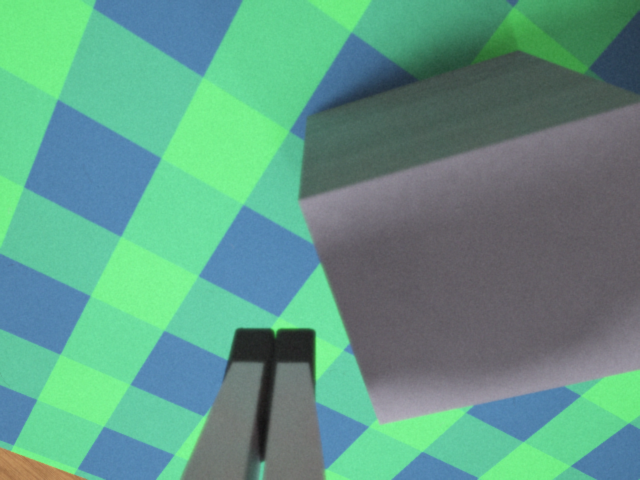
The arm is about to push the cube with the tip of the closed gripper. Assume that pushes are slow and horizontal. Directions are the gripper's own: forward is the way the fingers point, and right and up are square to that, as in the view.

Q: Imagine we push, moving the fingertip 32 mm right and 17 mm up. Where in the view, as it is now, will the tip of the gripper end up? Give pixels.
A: (417, 291)

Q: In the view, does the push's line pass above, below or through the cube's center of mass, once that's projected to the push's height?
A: Through it

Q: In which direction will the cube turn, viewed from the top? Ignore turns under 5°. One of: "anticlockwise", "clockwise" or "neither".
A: neither
